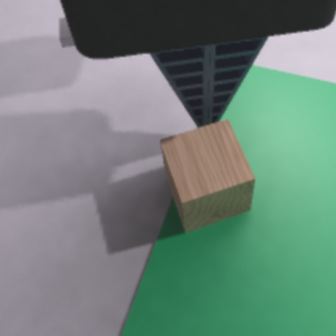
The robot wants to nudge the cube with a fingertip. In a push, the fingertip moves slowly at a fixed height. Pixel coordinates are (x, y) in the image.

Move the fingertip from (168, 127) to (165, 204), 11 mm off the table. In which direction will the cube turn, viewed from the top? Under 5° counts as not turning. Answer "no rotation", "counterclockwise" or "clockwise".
counterclockwise
